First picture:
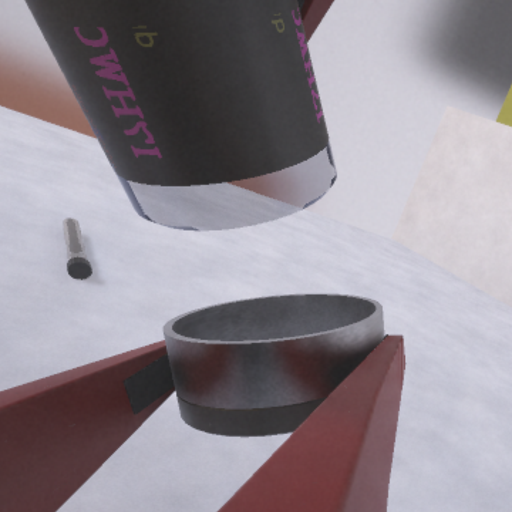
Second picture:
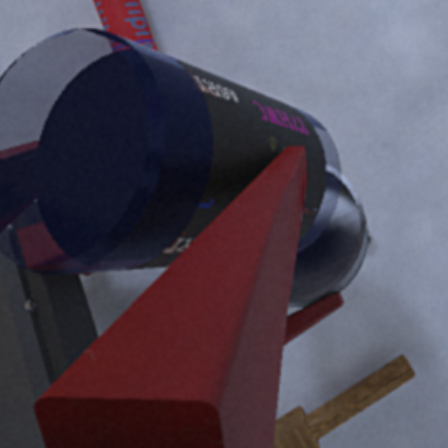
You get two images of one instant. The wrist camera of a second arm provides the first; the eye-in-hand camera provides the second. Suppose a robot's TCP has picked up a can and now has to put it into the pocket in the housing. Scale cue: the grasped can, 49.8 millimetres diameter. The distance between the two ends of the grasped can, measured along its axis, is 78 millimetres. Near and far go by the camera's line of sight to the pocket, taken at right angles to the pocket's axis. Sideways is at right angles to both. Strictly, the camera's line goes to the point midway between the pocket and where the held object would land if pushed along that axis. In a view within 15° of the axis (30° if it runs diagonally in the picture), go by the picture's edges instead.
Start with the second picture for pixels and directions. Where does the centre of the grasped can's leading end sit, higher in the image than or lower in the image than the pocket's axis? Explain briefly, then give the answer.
Leading end at (274, 181), pocket at (291, 227)
Gap along the axis ≈ 33.2 mm
Pushed straight in, it lands at (293, 204)
Its miss has a component of 22.6 px up in the image
Scale that way ≈ 2.61 px/mm
Offset = 22.6 / 2.61 = 8.7 mm
=> higher
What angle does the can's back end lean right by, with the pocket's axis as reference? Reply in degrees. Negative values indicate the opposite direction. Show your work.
Leading end at (274, 181)
50 mm back along its center line: (160, 163)
If it were straight, that would be at (231, 126)
The difference has a component of 72.2 px left
At about 4.19 px/mm, that's 72.2 / 4.19 = 17.2 mm
Its back end leans asin(17.2 / 50) = 20° that way, so its leading end points right
=> -20
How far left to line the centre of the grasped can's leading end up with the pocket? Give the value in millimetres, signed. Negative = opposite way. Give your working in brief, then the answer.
Leading end at (274, 181), pocket at (291, 227)
Gap along the axis ≈ 33.2 mm
Pushed straight in, it lands at (293, 204)
Its miss has a component of 0.3 px right
Scale that way ≈ 2.66 px/mm
Offset = 0.3 / 2.66 = 0.1 mm
=> 0.1
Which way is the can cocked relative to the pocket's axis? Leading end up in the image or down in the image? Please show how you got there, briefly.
Leading end at (274, 181)
50 mm back along its center line: (160, 163)
If it were straight, that would be at (231, 126)
The difference has a component of 33.0 px down in the image
At about 3.93 px/mm, that's 33.0 / 3.93 = 8.4 mm
Its back end leans asin(8.4 / 50) = 10° that way, so its leading end points up in the image
=> up
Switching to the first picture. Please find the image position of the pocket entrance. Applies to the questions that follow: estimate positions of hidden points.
(281, 313)
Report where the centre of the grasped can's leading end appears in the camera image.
(243, 191)
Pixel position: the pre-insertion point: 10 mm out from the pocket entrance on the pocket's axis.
(276, 278)
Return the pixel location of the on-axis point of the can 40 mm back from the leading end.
(180, 17)
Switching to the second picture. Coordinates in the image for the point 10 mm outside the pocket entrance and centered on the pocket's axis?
(286, 222)
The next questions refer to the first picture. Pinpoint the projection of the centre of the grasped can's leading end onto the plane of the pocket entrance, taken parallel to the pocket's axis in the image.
(261, 310)
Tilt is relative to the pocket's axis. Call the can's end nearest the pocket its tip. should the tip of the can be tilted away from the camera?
no
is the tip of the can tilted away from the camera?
yes
